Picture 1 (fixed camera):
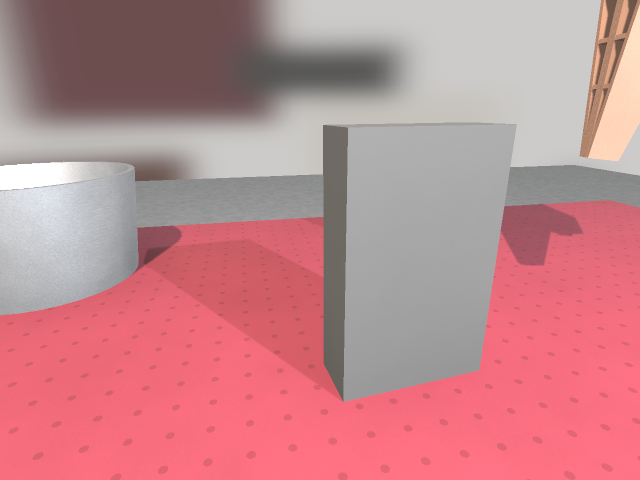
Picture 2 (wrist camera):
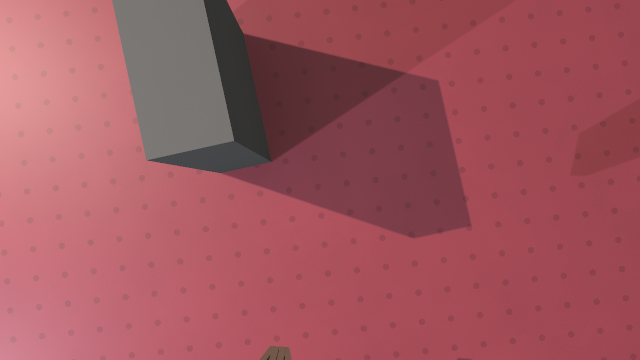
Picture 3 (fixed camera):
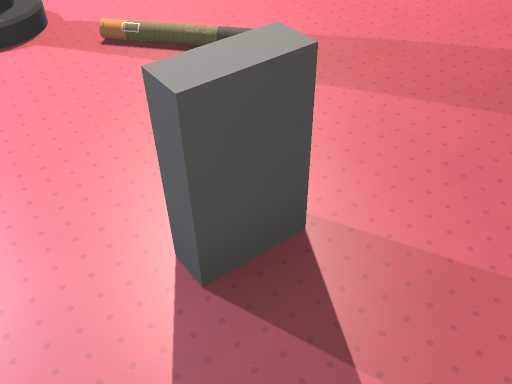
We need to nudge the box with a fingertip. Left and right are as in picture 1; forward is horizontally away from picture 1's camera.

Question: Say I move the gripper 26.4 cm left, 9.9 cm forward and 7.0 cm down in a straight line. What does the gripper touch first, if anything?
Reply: The pan
